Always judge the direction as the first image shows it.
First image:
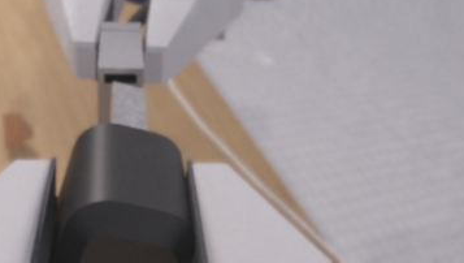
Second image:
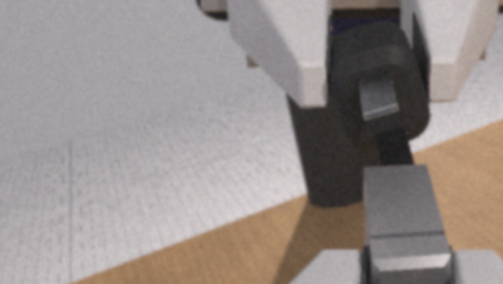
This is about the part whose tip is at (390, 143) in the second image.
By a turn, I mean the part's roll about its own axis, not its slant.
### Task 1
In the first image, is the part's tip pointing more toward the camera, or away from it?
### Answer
away
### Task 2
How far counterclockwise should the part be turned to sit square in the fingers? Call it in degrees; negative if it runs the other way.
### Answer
15.1
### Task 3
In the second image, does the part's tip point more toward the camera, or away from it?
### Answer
toward
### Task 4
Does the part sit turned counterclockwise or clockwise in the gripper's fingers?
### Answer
clockwise
